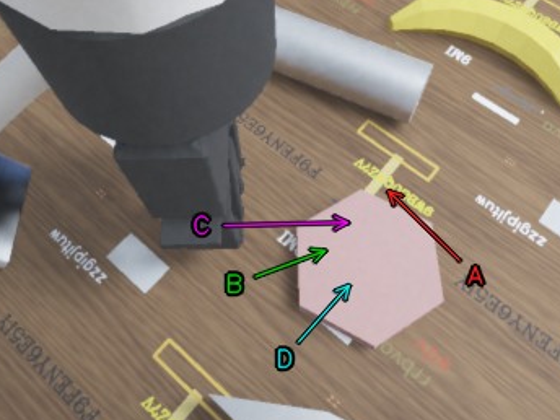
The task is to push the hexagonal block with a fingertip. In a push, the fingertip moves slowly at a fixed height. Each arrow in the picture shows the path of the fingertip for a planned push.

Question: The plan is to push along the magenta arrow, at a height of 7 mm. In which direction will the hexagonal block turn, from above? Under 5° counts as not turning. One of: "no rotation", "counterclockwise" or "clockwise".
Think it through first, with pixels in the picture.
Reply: The push goes from (223, 225) to (347, 222).
In the picture, it goes mostly right.
The center of mass is at (366, 265).
The push's line passes above the center of mass.
Pushing right, above the center of mass, turns it clockwise.
Answer: clockwise
